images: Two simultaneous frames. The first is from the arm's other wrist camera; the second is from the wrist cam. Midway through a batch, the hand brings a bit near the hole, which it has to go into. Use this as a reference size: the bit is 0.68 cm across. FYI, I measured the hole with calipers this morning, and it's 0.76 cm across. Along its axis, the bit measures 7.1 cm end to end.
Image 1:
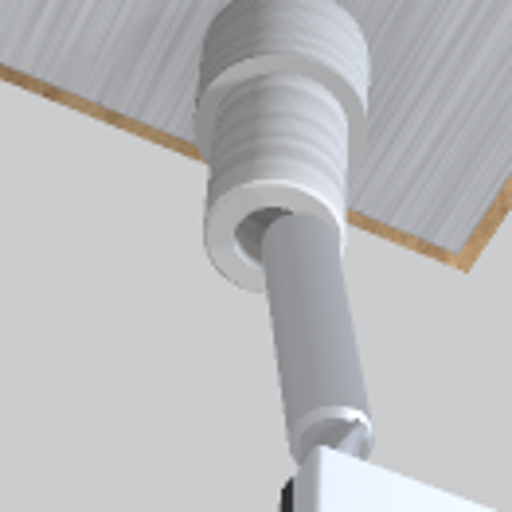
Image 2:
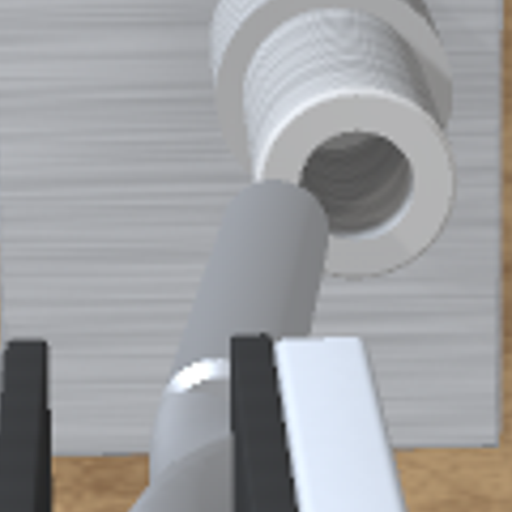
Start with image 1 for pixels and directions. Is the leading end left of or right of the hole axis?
right
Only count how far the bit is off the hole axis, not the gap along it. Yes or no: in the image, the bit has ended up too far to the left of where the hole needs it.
No
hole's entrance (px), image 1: (274, 240)
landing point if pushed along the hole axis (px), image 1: (300, 195)
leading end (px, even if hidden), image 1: (298, 242)
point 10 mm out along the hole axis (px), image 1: (269, 306)
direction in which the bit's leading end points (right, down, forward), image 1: [-0.11, -0.56, 0.82]
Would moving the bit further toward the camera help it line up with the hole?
No
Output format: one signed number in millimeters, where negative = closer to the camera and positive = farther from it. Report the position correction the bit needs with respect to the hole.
5
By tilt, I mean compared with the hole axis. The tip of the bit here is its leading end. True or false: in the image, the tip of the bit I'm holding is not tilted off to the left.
False
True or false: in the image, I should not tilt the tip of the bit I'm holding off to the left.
True
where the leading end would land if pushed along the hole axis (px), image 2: (270, 187)
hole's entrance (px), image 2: (356, 185)
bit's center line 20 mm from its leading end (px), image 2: (244, 343)
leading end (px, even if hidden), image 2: (276, 228)
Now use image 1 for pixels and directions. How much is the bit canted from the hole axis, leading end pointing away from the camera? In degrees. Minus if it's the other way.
+6
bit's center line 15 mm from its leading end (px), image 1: (313, 331)
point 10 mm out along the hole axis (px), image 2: (371, 243)
